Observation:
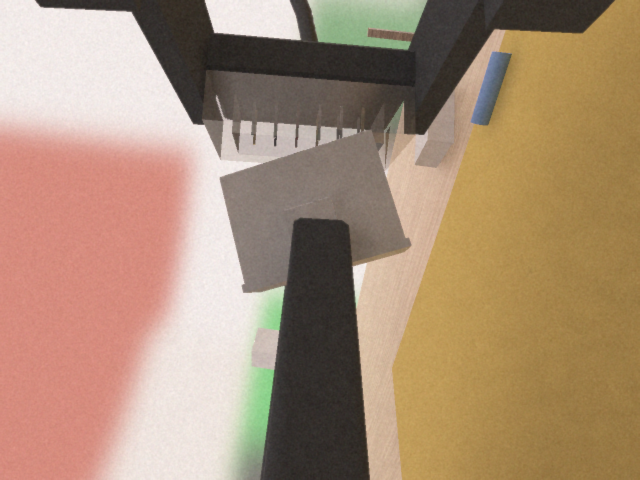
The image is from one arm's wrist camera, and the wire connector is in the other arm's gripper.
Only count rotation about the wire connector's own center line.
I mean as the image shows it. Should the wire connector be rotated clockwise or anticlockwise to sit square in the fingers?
Clockwise
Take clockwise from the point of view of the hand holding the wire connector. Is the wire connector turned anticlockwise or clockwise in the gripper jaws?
Anticlockwise
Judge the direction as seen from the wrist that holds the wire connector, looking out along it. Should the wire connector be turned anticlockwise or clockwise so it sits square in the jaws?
Clockwise
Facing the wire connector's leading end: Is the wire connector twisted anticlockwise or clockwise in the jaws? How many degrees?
12° clockwise
